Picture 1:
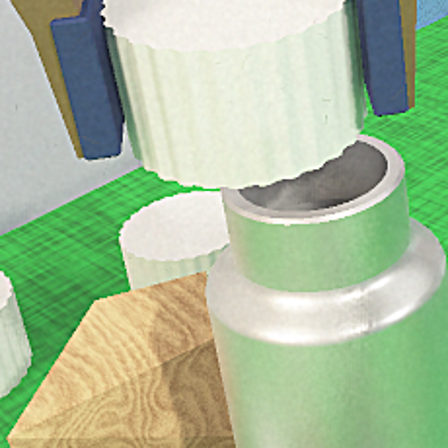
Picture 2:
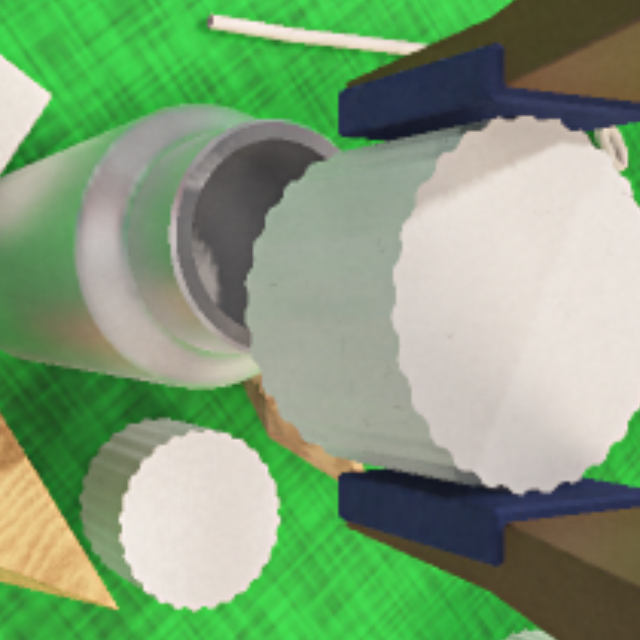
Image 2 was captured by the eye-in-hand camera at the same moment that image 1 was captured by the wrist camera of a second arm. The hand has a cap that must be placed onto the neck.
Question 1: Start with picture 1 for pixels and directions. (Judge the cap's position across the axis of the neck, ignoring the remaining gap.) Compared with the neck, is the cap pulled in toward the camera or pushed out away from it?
Pulled in
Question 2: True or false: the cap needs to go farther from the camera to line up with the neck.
True
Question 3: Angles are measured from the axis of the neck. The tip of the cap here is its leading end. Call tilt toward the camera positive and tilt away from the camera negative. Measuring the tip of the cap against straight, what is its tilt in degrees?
-5°
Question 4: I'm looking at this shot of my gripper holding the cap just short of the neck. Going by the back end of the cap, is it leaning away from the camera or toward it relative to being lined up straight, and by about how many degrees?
Toward the camera, 5°
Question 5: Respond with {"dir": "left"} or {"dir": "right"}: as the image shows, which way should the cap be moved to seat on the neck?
{"dir": "right"}
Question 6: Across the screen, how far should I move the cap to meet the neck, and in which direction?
10 mm to the right
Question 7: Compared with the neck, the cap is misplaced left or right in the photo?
Left
